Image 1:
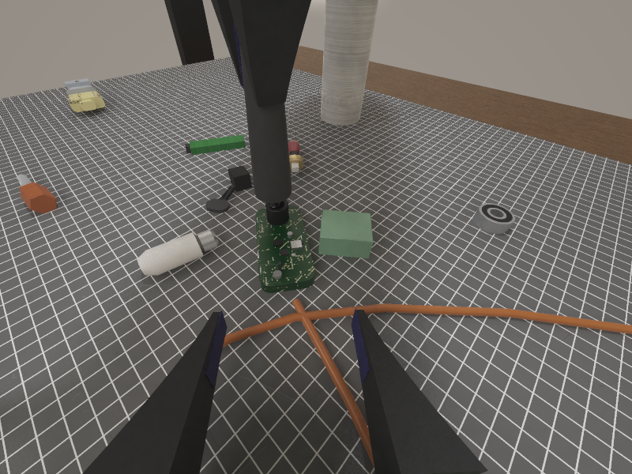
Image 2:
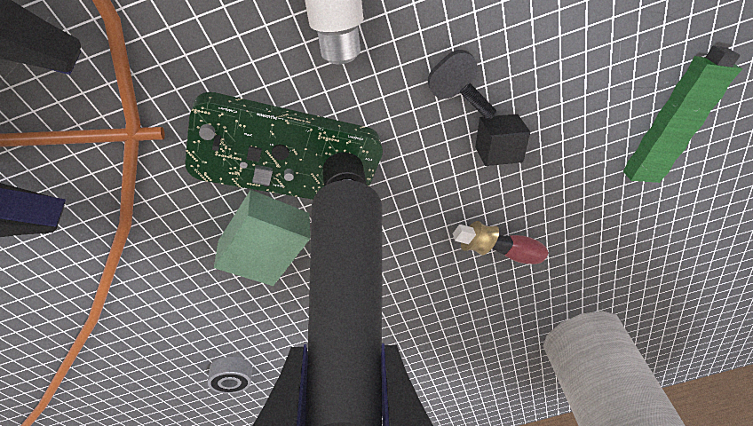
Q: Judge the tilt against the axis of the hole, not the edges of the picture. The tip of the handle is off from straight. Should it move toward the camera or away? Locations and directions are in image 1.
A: toward

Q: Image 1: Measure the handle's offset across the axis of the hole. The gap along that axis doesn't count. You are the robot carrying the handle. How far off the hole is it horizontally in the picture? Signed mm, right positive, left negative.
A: -1.9 mm

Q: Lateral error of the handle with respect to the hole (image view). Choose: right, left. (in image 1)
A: Left

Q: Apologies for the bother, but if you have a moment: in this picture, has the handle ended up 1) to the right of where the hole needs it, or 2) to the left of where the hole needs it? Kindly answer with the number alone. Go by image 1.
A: 2
